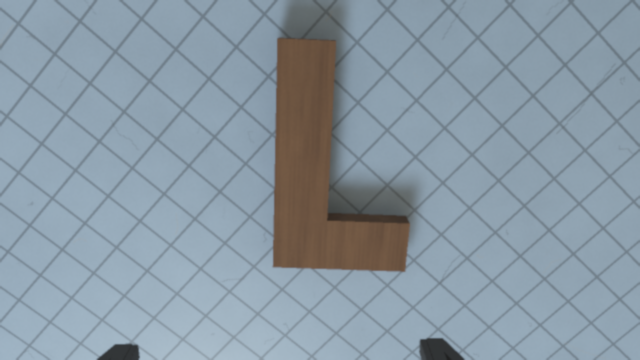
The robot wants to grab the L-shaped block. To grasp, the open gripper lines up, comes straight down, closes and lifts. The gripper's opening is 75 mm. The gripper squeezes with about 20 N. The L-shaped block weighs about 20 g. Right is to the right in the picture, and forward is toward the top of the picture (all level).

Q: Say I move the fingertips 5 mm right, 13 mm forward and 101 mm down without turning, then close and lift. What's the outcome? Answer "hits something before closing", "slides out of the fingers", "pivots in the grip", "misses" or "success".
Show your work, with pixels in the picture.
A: Open fingertips: (218, 187) and (386, 185)
Their height above the table: 6 mm
Way in: clear.
The fingers overlap it by 4 mm from their tips.
Width at the pads: 23 mm
Once gripped, the pads press on it head-on.
Weight: about 20 g
Center of mass: (320, 181), 8 mm horizontally from the middle of where it's gripped
The pads can hold that.
Answer: success

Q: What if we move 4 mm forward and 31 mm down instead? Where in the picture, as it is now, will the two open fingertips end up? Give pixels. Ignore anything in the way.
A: (168, 283) and (401, 279)

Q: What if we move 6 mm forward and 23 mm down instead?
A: (161, 286) and (405, 282)

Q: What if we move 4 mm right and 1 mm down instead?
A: (157, 347) and (434, 342)

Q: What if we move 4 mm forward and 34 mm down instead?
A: (170, 278) and (399, 274)
